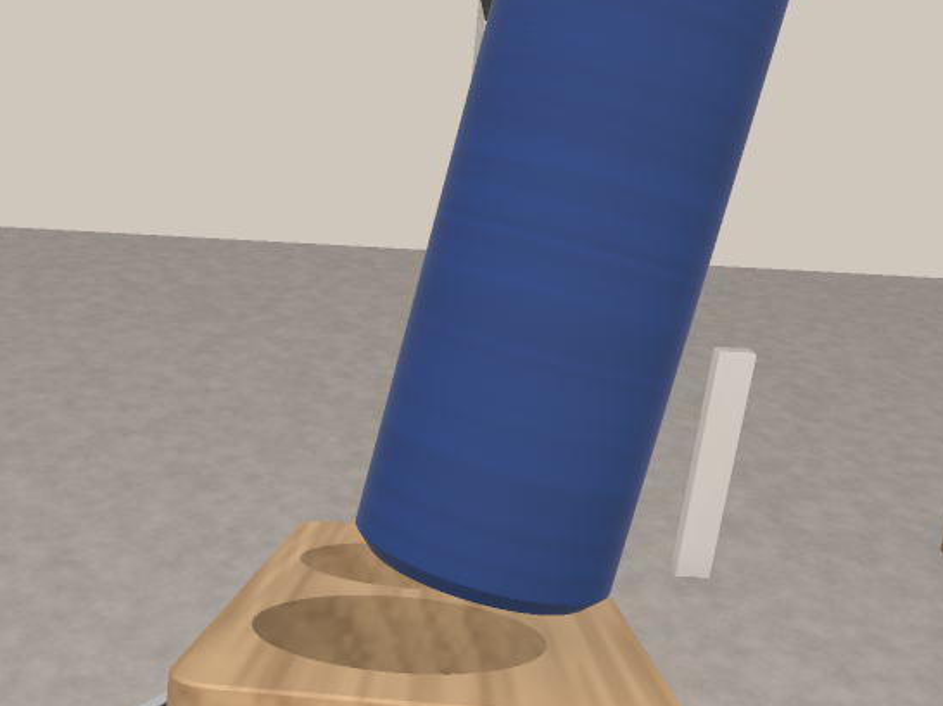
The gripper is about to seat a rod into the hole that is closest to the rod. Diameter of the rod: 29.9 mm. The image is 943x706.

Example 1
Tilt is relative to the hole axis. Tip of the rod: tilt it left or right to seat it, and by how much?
Right by 10.6°

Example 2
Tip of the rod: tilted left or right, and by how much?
Left by 10.6°

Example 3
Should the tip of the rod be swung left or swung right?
It should be swung right.

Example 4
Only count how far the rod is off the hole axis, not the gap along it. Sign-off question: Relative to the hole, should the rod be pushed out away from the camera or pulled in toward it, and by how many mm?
In toward the camera, 4.1 mm

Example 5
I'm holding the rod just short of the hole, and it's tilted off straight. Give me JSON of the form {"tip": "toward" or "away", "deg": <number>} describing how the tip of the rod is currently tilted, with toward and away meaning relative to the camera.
{"tip": "away", "deg": 5.1}

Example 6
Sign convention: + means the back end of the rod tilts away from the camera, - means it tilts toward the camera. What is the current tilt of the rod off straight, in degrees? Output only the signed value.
-5.1

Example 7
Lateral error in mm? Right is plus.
8.2 mm
